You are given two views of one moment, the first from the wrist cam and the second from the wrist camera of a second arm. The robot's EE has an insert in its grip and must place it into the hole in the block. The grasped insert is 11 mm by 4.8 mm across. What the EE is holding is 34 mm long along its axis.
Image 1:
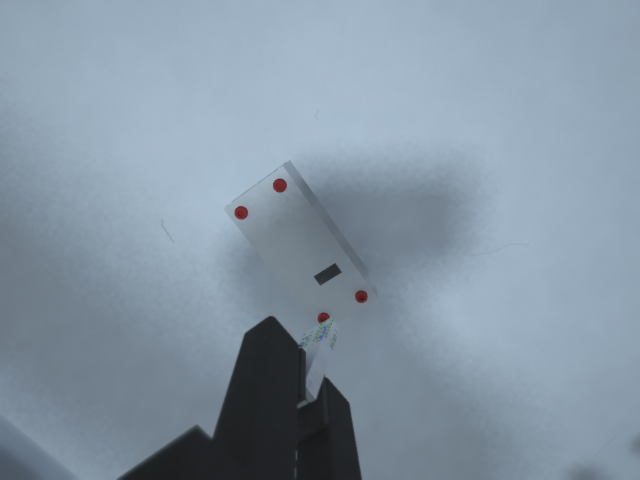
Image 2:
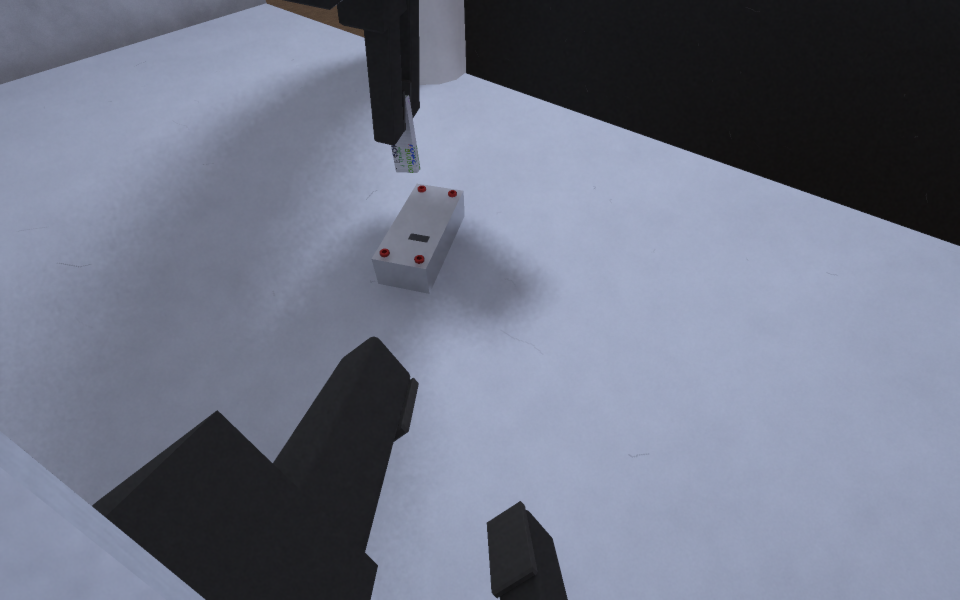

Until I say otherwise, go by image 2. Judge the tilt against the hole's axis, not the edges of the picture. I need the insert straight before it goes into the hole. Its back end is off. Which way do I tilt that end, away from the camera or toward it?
Toward the camera.
